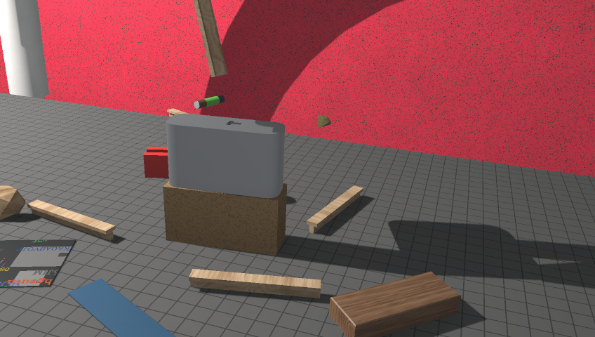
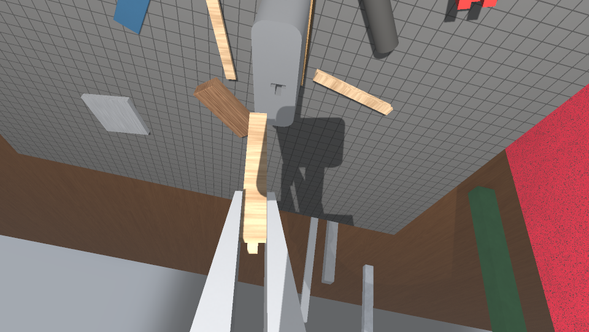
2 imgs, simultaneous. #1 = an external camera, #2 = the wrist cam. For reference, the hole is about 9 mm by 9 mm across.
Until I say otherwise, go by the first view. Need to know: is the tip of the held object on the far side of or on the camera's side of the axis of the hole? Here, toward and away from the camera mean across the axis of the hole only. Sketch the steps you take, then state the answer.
The first view: tip at (220, 75), hole at (234, 123)
The second view: tip at (258, 120), hole at (278, 90)
Let g be the gap along the axis, d the offset away from the first view's camera, and s the offset to the right in the first view
s ≈ -8.7 mm
In the first view it looks 29.4 mm out along the axis: 0.95 g + 0.3 d = 29.4
In the second view it looks -6.4 mm across the axis (right is positive): 0.9 d + 0.44 s = -6.4
Solving: g = 31.8 mm, d = -2.9 mm
Final answer: camera's side
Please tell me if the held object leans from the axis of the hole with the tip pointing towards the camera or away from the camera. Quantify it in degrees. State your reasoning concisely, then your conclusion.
If it were straight, the held object would be seen about 77° from end-on
It's seen about 93° from end-on
Its back end leans 93 - 77 = 16° away from the camera, so its tip points towards the camera
Final answer: 16° towards
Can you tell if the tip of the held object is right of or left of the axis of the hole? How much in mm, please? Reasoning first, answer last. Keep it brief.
Tip at (220, 75), hole at (234, 123)
Gap along the axis ≈ 31.8 mm
Pushed straight in, it lands at (221, 124)
Its miss has a component of 13.6 px left
Scale that way ≈ 1.56 px/mm
Offset = 13.6 / 1.56 = 8.7 mm
Final answer: 8.7 mm left
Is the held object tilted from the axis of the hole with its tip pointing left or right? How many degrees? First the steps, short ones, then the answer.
Tip at (220, 75)
30 mm back along its center line: (209, 27)
If it were straight, that would be at (219, 26)
The difference has a component of 10.9 px left
At about 1.67 px/mm, that's 10.9 / 1.67 = 6.5 mm
Its back end leans asin(6.5 / 30) = 13° that way, so its tip points right
Final answer: 13° right
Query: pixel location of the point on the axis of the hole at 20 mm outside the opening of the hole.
(234, 93)
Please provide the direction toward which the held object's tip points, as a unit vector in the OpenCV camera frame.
[0.21, 0.97, 0.15]
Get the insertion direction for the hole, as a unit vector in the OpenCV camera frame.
[-0.04, 0.93, 0.38]
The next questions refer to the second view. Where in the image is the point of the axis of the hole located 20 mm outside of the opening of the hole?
(272, 114)
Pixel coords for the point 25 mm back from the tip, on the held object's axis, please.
(256, 149)
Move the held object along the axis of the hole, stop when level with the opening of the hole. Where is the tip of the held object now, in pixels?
(269, 79)
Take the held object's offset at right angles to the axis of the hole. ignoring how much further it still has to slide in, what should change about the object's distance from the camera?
make it farther
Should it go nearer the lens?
No
